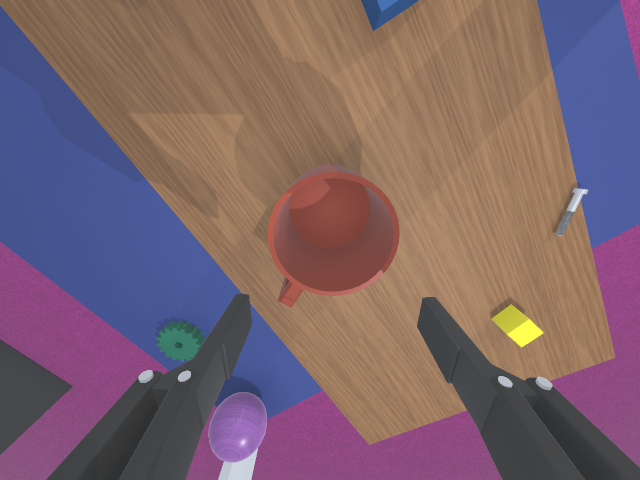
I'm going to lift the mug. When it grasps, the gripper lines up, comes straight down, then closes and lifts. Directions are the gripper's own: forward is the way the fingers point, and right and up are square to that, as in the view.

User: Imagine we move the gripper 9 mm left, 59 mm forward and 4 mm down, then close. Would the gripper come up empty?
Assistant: No.

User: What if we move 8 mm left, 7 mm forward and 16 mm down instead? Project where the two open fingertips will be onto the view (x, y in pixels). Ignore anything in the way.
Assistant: [244, 321] and [399, 324]

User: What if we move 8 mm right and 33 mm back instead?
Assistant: [248, 349] and [459, 353]
